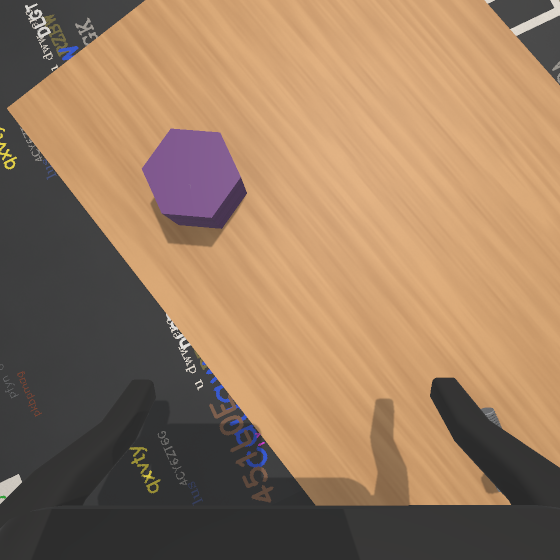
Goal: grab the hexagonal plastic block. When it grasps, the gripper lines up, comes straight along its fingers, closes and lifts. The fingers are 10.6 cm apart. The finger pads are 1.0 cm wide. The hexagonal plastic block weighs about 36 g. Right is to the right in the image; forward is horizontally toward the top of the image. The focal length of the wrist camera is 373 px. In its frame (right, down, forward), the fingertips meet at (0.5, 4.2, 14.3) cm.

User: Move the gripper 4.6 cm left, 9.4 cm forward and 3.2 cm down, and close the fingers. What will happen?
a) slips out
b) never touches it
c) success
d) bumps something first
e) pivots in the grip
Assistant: c

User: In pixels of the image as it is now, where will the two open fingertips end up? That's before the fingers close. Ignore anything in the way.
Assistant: (87, 178) and (304, 174)

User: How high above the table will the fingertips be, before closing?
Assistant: 2.2 cm

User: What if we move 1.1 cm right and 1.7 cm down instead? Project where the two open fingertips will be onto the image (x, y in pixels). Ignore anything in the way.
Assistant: (194, 380) and (441, 378)

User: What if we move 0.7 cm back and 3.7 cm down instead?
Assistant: (181, 385) and (401, 383)
